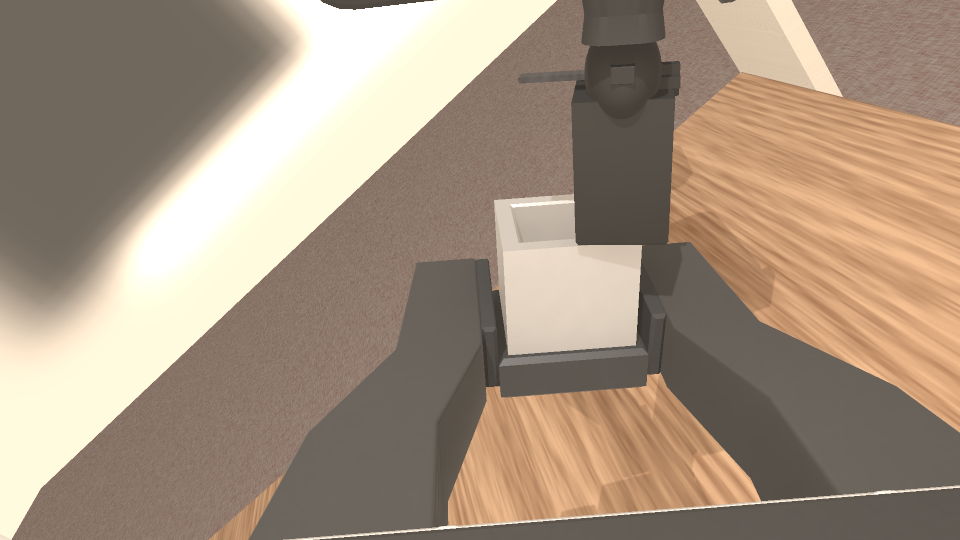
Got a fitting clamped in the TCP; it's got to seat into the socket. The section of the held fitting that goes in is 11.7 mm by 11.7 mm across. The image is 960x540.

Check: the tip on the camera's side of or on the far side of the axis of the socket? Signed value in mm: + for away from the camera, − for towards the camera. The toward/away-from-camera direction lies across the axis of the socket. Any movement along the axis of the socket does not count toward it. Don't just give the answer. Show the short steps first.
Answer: Tip at (621, 225), socket at (561, 218)
Gap along the axis ≈ 1.2 mm
Pushed straight in, it lands at (620, 233)
Its miss has a component of 14.5 px towards the camera
Scale that way ≈ 2.89 px/mm
Offset = 14.5 / 2.89 = 5.0 mm
Answer: -5.0

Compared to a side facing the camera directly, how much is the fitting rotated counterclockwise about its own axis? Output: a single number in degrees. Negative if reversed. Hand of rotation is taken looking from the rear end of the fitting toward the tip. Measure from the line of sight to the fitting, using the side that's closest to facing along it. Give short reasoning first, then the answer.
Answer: Across its tip, its midline runs from (580, 226) to (663, 225)
Square to the camera, that would run from (580, 225) to (663, 225)
So it's rolled about 0°
Answer: 0

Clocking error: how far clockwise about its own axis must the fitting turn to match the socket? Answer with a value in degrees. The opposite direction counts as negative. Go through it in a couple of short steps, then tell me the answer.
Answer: Across its tip, its midline runs from (580, 226) to (663, 225)
Matched to the socket, that would run from (580, 230) to (661, 221)
So it's rolled about 14° clockwise
Answer: -14

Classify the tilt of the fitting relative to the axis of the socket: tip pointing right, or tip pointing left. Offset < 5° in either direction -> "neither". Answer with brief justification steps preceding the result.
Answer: Tip at (621, 225)
20 mm back along its center line: (622, 77)
If it were straight, that would be at (627, 76)
The difference has a component of 5.6 px left
At about 8.41 px/mm, that's 5.6 / 8.41 = 0.7 mm
Its rear end leans asin(0.7 / 20) = 2° that way, so its tip points right
Answer: neither

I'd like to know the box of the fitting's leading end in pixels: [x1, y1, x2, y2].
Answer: [578, 207, 665, 244]

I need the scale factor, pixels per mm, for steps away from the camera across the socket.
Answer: 2.8
